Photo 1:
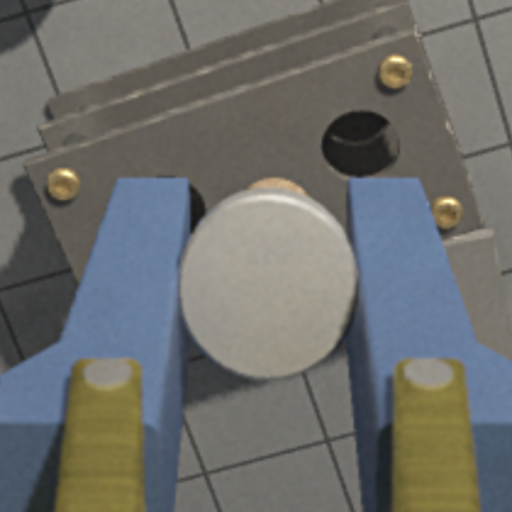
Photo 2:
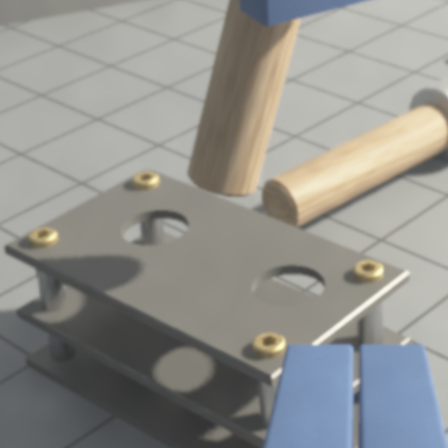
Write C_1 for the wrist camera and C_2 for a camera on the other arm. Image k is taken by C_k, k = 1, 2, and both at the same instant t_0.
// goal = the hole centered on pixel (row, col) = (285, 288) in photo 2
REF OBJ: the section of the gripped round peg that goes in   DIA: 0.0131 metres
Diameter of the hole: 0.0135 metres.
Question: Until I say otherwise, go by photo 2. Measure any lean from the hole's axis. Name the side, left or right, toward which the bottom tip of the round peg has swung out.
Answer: left

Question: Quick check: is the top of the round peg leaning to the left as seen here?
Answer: No.

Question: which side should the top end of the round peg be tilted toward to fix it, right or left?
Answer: left

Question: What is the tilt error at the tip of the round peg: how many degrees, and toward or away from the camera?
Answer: 10° toward the camera

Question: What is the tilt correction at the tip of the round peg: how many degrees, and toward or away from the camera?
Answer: 10° away from the camera

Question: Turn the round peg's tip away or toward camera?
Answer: away

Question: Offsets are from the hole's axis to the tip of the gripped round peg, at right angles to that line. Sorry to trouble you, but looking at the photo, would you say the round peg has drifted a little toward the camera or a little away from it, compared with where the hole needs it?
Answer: away

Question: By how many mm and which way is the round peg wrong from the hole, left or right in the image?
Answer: 11.0 mm left
